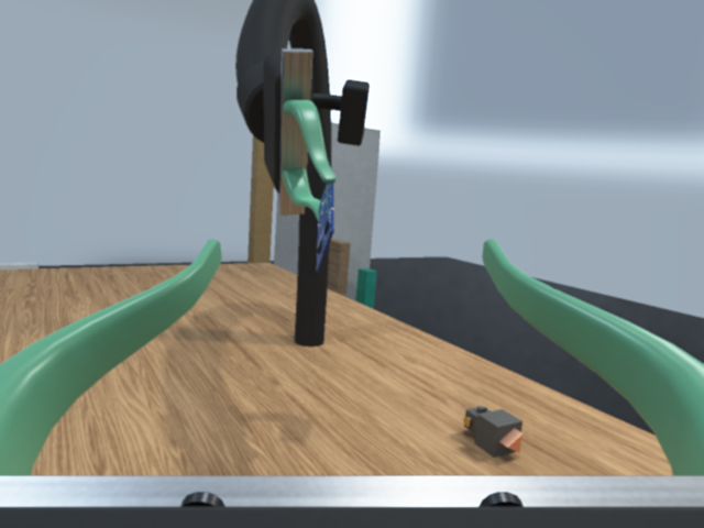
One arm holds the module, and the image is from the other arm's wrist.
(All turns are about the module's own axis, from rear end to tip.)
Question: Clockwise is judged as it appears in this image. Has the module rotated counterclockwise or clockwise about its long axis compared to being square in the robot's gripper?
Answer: Clockwise
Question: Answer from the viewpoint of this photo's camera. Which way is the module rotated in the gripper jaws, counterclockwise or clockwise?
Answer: Clockwise
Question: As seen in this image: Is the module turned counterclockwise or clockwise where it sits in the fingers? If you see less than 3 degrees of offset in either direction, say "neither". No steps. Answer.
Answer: Clockwise
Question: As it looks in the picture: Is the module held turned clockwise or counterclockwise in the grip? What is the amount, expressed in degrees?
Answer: Clockwise, 12 degrees
